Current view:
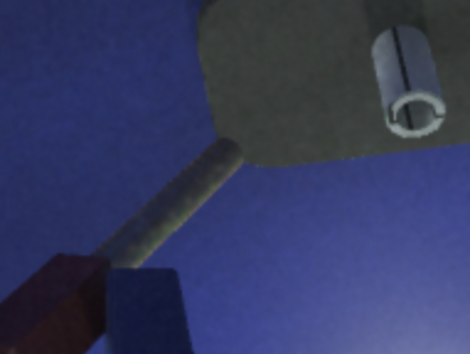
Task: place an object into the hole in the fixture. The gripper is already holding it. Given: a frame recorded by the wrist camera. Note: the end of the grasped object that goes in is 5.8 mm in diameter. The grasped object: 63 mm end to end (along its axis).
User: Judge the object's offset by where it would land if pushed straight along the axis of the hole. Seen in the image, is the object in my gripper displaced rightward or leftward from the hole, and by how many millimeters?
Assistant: Leftward, 29.2 mm
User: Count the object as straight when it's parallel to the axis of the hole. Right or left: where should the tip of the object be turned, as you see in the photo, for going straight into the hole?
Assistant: left
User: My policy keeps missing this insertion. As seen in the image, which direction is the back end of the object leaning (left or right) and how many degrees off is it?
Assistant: Left, 25 degrees
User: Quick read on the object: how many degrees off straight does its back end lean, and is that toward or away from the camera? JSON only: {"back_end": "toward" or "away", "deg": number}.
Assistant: {"back_end": "toward", "deg": 14}
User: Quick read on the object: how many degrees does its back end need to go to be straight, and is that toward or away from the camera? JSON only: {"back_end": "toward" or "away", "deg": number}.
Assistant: {"back_end": "away", "deg": 14}
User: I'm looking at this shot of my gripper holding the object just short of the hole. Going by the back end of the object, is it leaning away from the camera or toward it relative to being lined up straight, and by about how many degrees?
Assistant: Toward the camera, 14°
